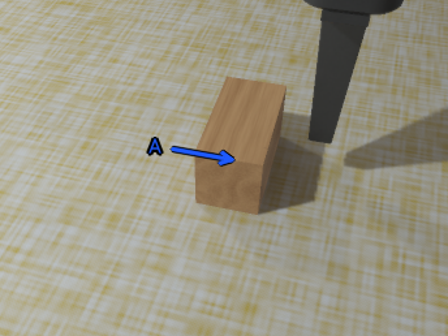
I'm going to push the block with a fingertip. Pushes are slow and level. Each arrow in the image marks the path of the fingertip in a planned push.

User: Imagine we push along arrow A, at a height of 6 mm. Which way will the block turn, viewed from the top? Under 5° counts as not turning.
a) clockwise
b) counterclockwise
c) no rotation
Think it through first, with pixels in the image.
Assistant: The push goes from (173, 149) to (231, 159).
In the image, it goes mostly right.
The center of mass is at (241, 143). Projected to the push's height, it's at (240, 161).
The push's line passes through the center of mass.
Pushing right, through the center of mass, slides it with almost no turn.
Answer: c
